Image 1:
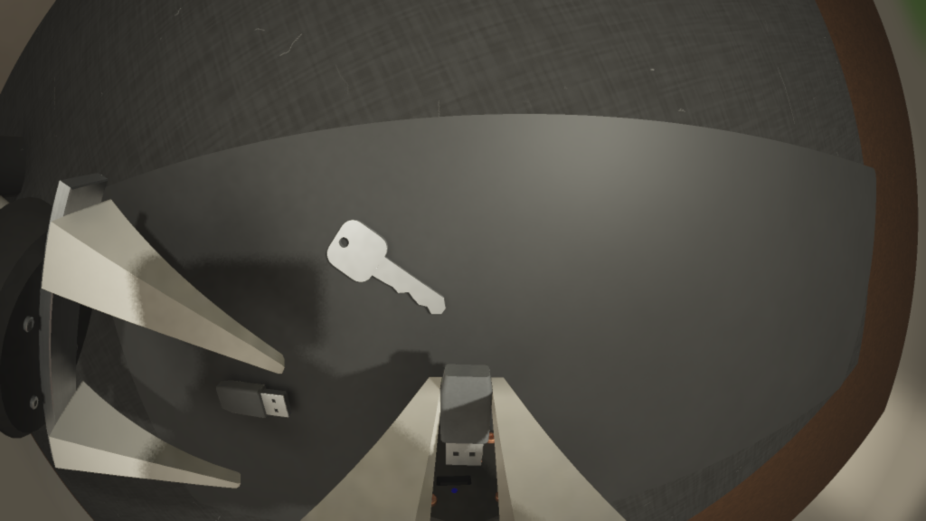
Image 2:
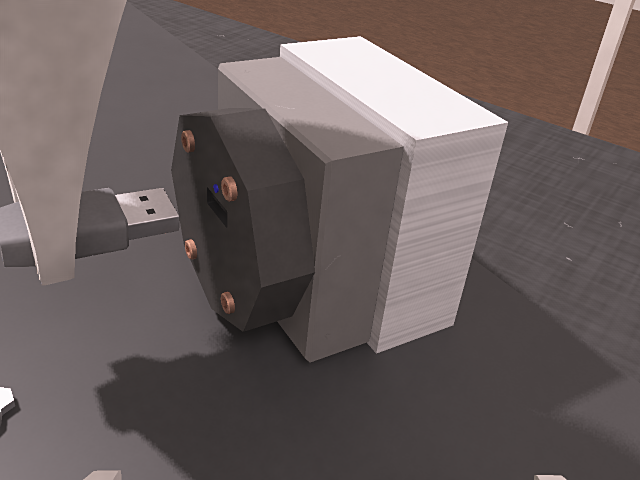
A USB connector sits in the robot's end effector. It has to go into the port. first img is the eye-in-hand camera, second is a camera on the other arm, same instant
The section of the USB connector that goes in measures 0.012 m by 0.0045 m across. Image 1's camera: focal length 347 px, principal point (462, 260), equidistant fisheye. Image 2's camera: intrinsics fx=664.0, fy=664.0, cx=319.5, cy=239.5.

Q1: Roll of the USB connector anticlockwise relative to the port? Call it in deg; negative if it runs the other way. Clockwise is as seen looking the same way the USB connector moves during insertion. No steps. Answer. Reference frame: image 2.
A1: -4
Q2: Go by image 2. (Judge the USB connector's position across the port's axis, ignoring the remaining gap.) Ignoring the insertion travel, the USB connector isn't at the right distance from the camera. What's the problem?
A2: It's too far from the camera.
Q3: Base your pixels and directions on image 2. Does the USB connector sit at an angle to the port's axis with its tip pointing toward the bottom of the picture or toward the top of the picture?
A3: down
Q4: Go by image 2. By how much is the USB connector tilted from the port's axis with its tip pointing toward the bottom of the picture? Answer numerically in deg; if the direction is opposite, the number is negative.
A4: +2
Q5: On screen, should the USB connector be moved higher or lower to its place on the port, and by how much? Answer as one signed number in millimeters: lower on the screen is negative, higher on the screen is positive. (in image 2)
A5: -2 mm
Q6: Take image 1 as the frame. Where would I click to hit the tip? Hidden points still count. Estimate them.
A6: (463, 461)
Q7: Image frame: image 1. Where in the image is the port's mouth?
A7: (453, 480)
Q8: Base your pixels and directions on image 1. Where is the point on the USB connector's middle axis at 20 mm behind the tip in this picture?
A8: (465, 417)
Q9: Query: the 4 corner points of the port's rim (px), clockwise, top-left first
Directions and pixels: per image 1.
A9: (436, 476), (470, 475), (471, 484), (436, 485)
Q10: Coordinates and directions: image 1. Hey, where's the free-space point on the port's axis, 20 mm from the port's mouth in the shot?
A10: (453, 440)
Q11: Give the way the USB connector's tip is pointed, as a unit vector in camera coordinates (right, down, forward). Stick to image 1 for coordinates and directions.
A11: [-0.03, 0.98, 0.22]
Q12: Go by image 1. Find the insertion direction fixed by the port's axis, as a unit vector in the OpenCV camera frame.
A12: [0.00, 0.98, 0.19]
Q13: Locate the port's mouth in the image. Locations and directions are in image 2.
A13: (216, 207)
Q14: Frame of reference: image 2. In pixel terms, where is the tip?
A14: (171, 208)
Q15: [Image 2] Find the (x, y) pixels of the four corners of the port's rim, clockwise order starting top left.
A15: (206, 186), (227, 211), (227, 228), (207, 203)
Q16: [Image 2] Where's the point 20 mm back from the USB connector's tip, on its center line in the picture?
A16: (83, 223)
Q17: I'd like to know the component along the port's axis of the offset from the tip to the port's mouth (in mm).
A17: 10
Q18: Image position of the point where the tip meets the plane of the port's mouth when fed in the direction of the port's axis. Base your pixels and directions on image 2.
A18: (211, 200)
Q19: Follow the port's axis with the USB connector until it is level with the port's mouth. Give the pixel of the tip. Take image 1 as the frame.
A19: (463, 480)
